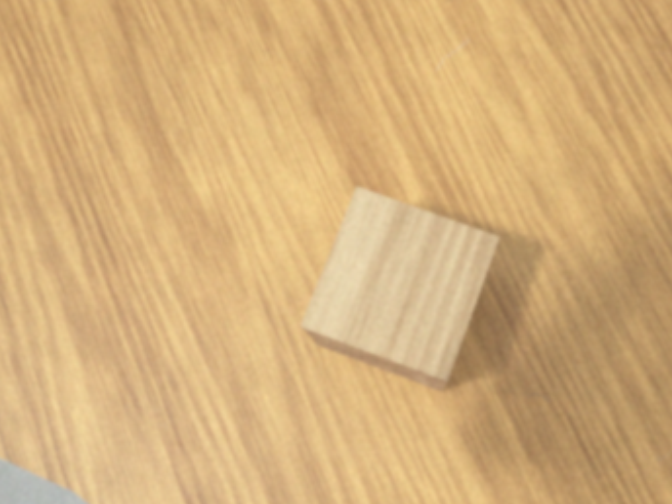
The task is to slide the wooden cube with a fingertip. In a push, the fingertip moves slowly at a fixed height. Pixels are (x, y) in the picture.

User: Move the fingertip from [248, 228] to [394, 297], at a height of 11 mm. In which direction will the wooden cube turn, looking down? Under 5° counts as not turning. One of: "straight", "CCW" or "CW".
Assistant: straight
